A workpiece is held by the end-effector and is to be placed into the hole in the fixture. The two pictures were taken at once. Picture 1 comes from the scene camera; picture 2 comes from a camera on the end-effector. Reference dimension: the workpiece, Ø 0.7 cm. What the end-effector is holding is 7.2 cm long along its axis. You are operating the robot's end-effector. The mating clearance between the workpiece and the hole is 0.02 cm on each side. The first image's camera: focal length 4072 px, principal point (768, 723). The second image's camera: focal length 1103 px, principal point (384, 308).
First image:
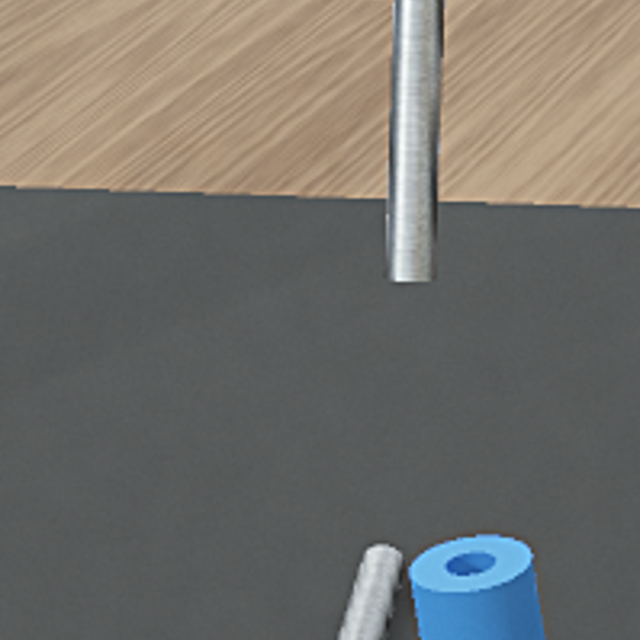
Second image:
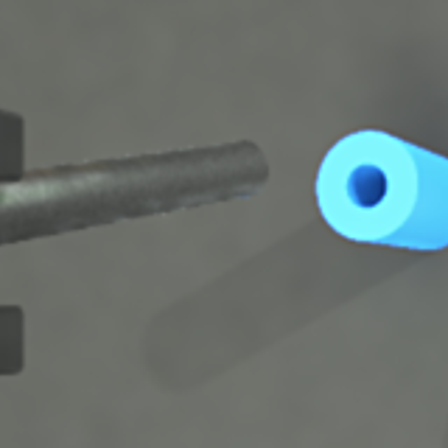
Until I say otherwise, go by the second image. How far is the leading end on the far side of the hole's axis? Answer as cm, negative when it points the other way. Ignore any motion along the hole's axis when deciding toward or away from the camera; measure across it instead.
-0.23
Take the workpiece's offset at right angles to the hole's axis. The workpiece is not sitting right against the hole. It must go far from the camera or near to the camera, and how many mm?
Far from the camera, by 2.3 mm.
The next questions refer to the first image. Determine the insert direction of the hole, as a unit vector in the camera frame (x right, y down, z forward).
[0.11, 0.87, 0.48]
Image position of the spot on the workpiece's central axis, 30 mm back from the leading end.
(417, 60)
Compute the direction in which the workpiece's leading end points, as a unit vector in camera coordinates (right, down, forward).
[-0.05, 0.97, 0.25]
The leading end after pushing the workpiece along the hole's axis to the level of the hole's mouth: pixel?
(456, 559)
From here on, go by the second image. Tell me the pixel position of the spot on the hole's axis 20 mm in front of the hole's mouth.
(314, 171)
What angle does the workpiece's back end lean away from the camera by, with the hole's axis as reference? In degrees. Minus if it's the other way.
8
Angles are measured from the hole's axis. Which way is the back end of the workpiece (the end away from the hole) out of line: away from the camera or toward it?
Away from the camera
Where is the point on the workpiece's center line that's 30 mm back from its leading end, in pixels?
(60, 199)
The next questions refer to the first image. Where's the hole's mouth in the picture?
(470, 563)
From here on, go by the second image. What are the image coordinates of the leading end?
(246, 168)
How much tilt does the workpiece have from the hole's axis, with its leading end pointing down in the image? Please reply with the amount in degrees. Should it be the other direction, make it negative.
-15
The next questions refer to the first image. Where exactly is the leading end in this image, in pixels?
(410, 278)
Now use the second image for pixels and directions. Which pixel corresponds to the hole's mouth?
(366, 186)
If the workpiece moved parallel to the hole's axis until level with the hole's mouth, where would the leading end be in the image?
(376, 200)
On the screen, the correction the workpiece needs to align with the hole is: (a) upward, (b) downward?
(a) upward
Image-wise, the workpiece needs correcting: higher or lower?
Higher
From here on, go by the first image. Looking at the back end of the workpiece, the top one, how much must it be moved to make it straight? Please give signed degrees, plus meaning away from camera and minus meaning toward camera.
-13°
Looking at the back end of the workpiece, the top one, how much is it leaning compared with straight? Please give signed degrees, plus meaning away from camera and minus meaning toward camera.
+13°
